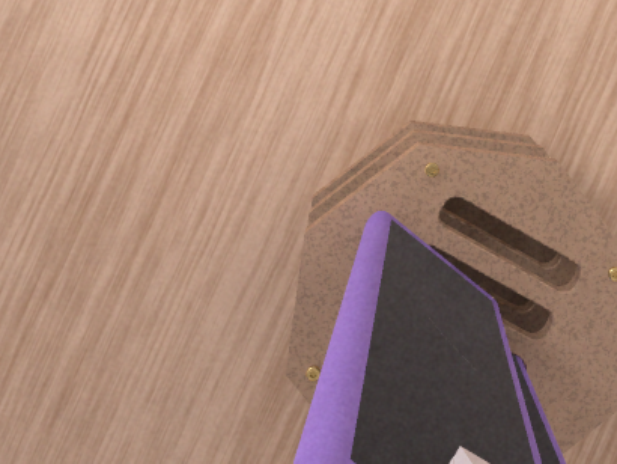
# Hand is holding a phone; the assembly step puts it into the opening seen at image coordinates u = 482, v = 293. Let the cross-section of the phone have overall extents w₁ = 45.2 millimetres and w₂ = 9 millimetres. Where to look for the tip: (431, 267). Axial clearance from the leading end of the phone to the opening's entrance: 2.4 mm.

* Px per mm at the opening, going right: 3.4
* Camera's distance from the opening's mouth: 24.4 cm
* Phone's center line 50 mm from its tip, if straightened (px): (451, 347)
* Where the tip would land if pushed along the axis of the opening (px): (430, 264)
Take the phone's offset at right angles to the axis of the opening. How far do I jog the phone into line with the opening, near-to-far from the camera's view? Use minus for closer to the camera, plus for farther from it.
+13.2 mm
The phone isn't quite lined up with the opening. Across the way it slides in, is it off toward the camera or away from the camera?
toward
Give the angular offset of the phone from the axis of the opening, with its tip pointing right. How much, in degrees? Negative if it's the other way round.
+3
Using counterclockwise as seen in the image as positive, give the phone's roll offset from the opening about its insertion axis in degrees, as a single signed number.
-9
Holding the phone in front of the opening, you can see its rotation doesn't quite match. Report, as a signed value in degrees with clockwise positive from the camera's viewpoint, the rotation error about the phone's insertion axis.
+9 degrees
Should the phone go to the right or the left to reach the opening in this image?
The right
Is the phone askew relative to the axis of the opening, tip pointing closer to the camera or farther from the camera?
Farther
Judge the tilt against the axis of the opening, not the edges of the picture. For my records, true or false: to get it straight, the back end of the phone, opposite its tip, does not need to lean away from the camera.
False
